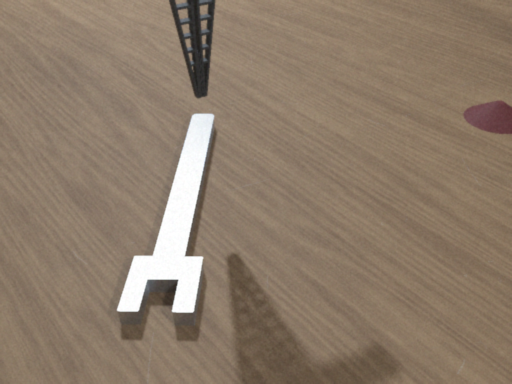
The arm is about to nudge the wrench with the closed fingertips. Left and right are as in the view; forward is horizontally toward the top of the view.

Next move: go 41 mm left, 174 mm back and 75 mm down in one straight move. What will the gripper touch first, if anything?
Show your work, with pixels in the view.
Path of the gripper's tip: [201, 96] to [125, 321]
Height above the table: 97 mm to 22 mm
Nothing is in the way.
Answer: Nothing
